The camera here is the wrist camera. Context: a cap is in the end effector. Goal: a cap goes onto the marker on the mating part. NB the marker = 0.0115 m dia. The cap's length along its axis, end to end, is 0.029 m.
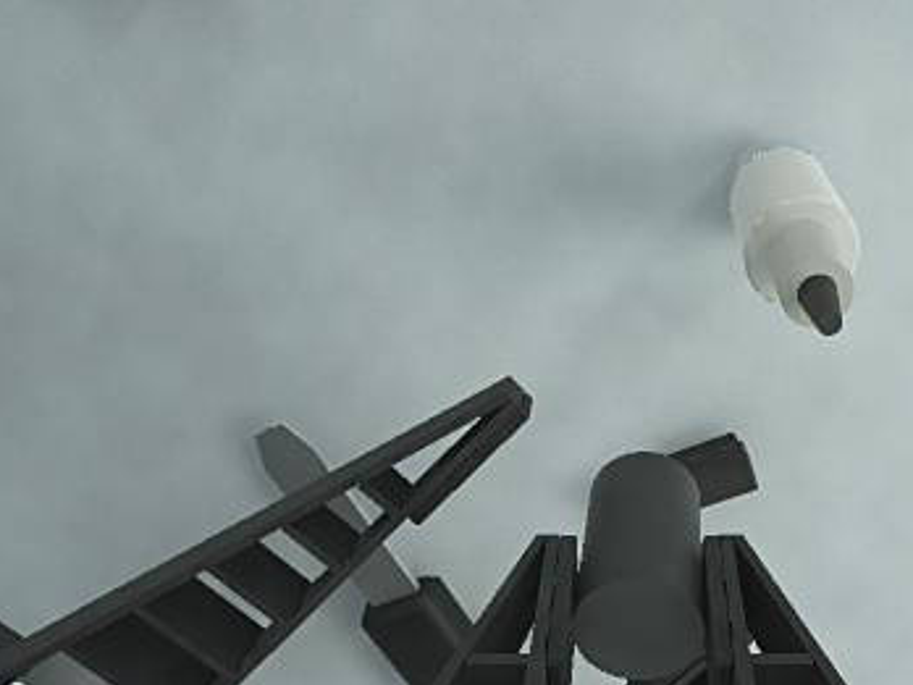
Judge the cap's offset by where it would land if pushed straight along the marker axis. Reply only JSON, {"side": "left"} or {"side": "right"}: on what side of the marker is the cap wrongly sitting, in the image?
{"side": "left"}

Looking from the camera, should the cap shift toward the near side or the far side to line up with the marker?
Near side

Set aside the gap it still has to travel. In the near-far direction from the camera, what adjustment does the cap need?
Move it nearer the camera.

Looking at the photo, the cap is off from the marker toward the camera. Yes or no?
No
